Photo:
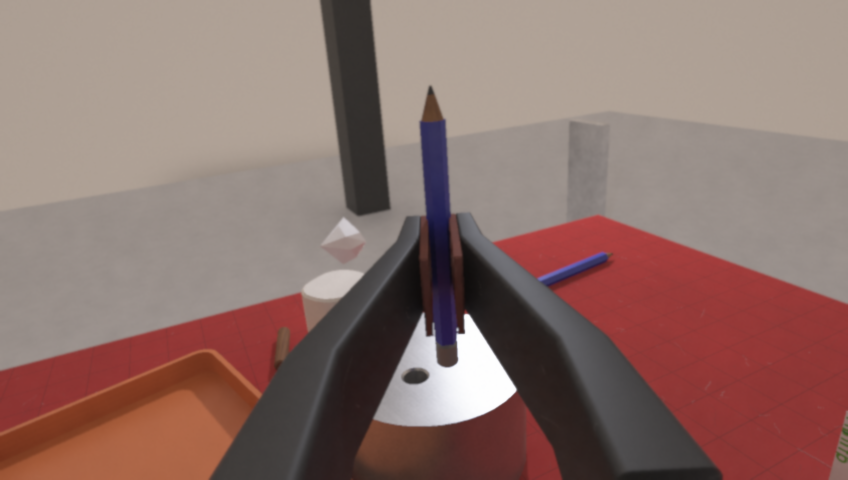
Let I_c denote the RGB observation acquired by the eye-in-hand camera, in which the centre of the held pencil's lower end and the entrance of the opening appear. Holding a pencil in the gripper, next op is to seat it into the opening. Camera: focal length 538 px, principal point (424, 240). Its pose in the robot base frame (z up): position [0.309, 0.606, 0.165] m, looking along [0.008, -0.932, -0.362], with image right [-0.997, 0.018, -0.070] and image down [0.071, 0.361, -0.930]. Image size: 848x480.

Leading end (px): (447, 363)
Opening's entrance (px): (415, 375)
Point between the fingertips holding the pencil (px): (440, 248)
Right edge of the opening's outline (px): (427, 374)
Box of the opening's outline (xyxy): [403, 368, 427, 383]
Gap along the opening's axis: 15.6 mm
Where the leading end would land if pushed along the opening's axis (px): (450, 400)
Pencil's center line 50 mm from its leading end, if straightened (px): (439, 225)
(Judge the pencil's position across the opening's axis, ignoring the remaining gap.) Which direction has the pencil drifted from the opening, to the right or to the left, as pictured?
It has drifted to the right.
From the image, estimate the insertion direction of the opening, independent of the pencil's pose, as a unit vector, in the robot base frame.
[0.00, 0.00, -1.00]
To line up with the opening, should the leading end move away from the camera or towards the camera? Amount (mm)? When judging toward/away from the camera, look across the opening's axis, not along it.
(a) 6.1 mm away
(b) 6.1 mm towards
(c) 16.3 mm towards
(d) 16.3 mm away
d
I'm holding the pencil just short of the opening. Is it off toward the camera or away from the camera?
It's off toward the camera.
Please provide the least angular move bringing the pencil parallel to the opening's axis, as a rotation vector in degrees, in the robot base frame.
[0, 0, 0]
